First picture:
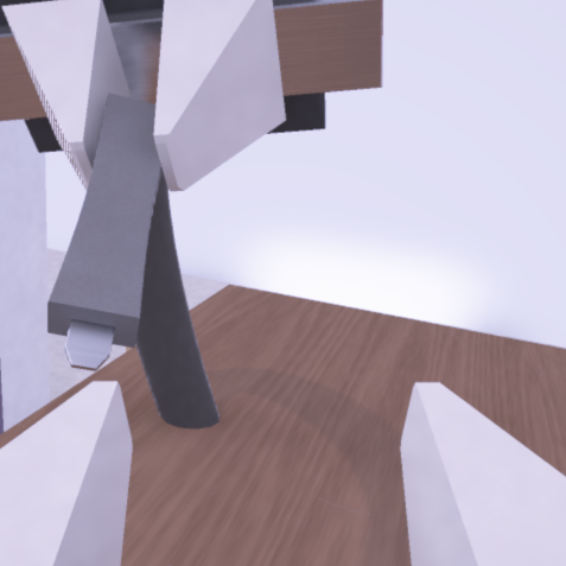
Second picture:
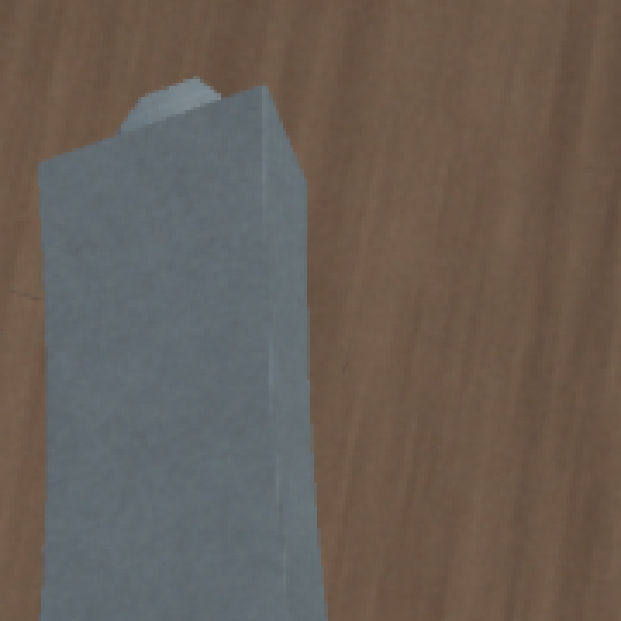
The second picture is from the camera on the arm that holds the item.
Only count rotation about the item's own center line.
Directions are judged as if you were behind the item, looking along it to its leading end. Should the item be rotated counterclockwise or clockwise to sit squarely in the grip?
clockwise

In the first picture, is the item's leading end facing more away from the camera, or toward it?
toward

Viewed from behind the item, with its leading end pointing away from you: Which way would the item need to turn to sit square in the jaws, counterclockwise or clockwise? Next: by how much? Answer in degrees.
clockwise, 21°

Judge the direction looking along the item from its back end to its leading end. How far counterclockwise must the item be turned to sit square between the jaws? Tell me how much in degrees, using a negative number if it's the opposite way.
-21
